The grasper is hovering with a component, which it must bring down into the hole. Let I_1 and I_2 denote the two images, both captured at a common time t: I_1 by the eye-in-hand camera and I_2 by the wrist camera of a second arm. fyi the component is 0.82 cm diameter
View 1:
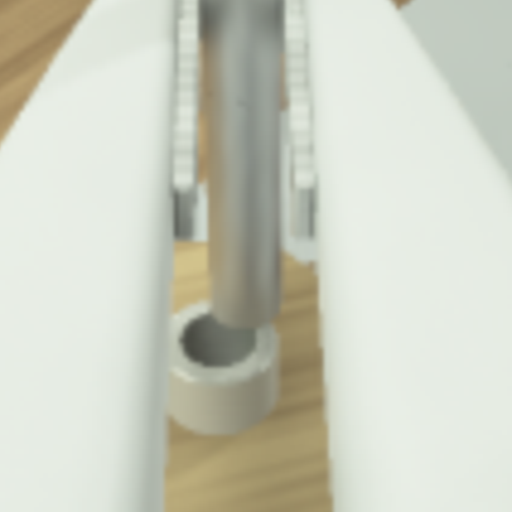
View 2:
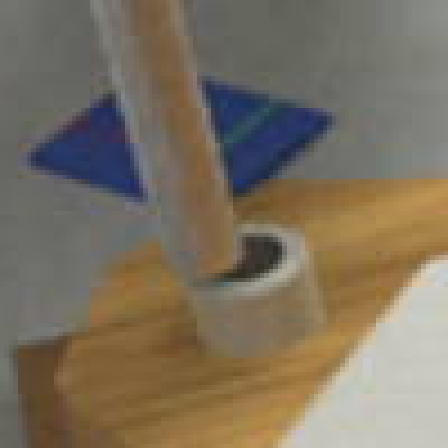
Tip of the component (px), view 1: (245, 303)
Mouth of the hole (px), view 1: (218, 339)
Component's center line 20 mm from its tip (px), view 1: (243, 168)
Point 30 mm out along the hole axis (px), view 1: (212, 132)
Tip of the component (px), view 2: (205, 256)
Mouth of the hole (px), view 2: (244, 258)
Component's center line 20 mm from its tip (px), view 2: (161, 99)
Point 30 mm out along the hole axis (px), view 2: (180, 22)
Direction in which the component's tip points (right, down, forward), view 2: [0.06, 0.78, 0.62]
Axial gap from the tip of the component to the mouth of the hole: 2.7 mm
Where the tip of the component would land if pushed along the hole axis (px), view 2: (211, 276)
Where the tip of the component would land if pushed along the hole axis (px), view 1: (245, 320)
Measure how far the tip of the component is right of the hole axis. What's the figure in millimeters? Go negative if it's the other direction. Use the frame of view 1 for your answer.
3.2
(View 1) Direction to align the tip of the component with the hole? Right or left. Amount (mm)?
3.2 mm left
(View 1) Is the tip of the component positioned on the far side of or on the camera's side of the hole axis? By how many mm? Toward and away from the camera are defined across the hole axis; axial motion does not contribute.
2.8 mm to the far side
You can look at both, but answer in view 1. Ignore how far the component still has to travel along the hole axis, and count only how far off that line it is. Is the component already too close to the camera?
No
